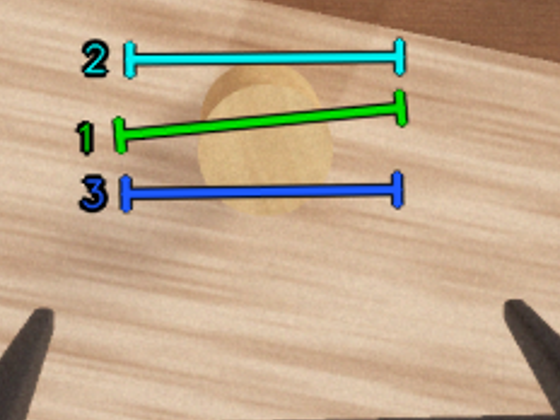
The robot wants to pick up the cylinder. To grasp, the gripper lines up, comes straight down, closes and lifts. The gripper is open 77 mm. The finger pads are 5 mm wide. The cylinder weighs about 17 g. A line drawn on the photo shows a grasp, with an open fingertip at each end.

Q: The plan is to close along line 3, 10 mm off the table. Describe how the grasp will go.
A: It slips out as the fingers close.
